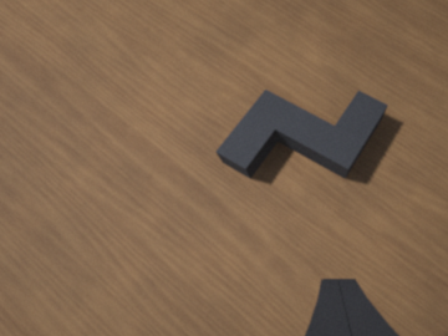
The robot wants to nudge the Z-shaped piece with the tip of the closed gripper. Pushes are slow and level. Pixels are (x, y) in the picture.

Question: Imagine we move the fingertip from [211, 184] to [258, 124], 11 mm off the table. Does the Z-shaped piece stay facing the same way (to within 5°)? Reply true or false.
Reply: false
